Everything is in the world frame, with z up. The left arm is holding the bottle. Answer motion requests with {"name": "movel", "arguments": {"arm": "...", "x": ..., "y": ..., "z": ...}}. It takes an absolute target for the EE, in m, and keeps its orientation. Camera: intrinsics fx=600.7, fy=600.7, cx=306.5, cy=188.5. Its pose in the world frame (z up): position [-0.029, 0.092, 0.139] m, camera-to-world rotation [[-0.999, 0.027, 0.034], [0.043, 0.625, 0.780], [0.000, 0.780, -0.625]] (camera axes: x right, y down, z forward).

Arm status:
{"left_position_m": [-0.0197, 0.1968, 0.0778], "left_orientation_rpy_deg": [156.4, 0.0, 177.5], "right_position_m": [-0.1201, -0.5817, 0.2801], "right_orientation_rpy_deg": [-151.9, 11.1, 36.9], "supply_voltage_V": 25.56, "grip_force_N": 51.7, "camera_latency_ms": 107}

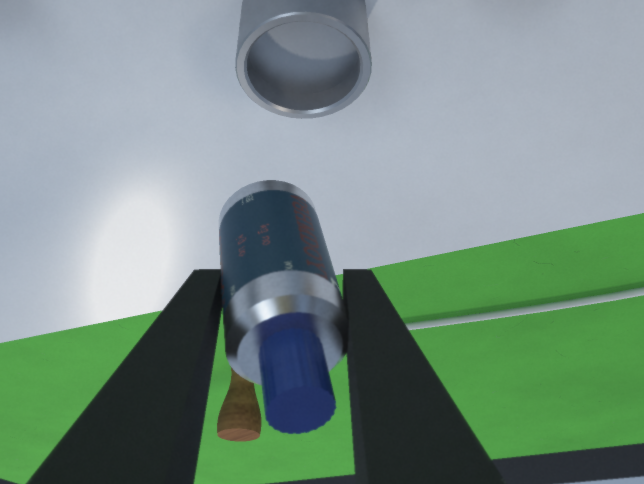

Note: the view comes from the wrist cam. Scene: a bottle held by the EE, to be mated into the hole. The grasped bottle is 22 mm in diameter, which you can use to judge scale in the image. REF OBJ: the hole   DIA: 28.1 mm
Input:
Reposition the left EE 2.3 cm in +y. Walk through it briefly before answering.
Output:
Now at [-0.0197, 0.1968, 0.0778]
Move by [0.0000, 0.0230, 0.0000]
x: -0.0197 + 0.0000 = -0.0197
y: 0.1968 + 0.0230 = 0.2198
z: 0.0778 + 0.0000 = 0.0778
=> {"name": "movel", "arguments": {"arm": "left", "x": -0.0197, "y": 0.2198, "z": 0.0778}}

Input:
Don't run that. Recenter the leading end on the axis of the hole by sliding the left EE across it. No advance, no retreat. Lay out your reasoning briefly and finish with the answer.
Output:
Now at [-0.0197, 0.1968, 0.0778]
Move by [-0.0087, -0.0122, 0.0000]
x: -0.0197 - 0.0087 = -0.0284
y: 0.1968 - 0.0122 = 0.1846
z: 0.0778 + 0.0000 = 0.0778
=> {"name": "movel", "arguments": {"arm": "left", "x": -0.0284, "y": 0.1846, "z": 0.0778}}

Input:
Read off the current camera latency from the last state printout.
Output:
107 ms
